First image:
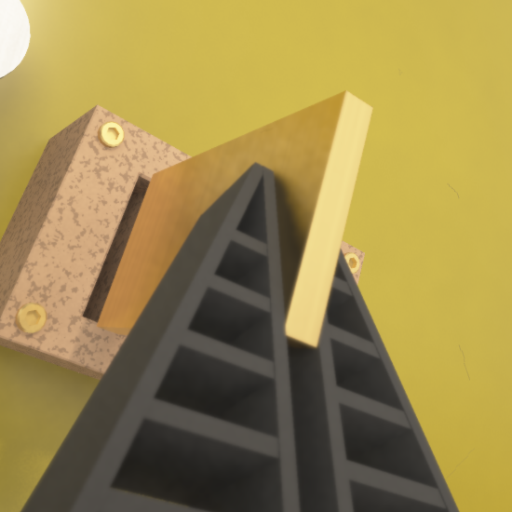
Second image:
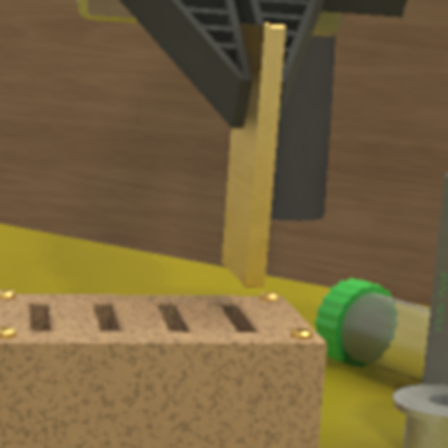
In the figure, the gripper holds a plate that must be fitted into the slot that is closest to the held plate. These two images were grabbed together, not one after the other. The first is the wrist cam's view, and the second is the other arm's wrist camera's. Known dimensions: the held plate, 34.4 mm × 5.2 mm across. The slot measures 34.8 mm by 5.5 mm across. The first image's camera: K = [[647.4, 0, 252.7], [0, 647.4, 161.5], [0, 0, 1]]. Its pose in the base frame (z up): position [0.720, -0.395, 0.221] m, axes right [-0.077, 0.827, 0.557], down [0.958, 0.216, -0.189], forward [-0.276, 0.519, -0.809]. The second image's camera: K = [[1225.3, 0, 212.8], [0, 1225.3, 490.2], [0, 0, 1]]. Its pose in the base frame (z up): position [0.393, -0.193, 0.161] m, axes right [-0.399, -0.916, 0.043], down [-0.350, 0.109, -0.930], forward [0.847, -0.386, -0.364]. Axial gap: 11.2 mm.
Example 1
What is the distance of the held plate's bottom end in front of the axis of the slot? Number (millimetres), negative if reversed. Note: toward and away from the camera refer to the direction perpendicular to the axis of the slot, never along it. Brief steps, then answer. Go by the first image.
The first image: leading end at (136, 251), slot at (123, 247)
The second image: leading end at (242, 275), slot at (238, 316)
Let g be the gap along the axis, d the offset away from the first image's camera, and s the offset downward in the first image
s ≈ 1.4 mm
In the first image it looks 2.5 mm out along the axis: 0.39 g + 0.92 d - 0.01 s = 2.5
In the second image it looks 11.5 mm out along the axis: 0.97 g - 0.16 d + 0.16 s = 11.5
Solving: g = 11.3 mm, d = -2.1 mm
Final answer: +2.1
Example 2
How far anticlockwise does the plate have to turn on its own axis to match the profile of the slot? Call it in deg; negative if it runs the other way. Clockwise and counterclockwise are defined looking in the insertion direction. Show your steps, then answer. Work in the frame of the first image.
Across its leading end, its midline runs from (107, 330) to (162, 179)
Matched to the slot, that would run from (105, 329) to (164, 179)
So it's rolled about 1° anticlockwise
Final answer: -1
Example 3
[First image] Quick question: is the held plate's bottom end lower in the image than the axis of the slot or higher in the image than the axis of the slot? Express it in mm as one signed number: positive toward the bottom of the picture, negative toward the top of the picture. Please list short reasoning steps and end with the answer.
Leading end at (136, 251), slot at (123, 247)
Gap along the axis ≈ 11.2 mm
Pushed straight in, it lands at (116, 255)
Its miss has a component of 6.1 px toward the bottom of the picture
Scale that way ≈ 4.41 px/mm
Offset = 6.1 / 4.41 = 1.4 mm
Final answer: +1.4
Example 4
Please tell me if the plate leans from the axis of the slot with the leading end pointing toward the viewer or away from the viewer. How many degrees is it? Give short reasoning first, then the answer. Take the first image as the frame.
If it were straight, the plate would be seen about 24° from end-on
It's seen about 23° from end-on
Its back end leans 24 - 23 = 1° toward the viewer, so its leading end points away from the viewer
Final answer: away, 1°
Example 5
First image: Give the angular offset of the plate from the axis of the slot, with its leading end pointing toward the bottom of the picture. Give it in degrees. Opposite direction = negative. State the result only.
0
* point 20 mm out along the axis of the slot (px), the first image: (162, 239)
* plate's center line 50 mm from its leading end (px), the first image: (265, 224)
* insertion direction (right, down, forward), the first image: [-0.56, 0.19, 0.81]
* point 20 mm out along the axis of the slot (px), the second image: (241, 245)
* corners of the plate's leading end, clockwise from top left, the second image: (222, 263), (239, 264), (264, 288), (245, 287)
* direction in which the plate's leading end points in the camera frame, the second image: [-0.07, 0.93, 0.35]
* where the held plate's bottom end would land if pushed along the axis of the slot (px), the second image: (240, 314)
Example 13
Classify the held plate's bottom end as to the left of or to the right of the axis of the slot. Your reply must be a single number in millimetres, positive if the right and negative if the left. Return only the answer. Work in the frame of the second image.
+0.6
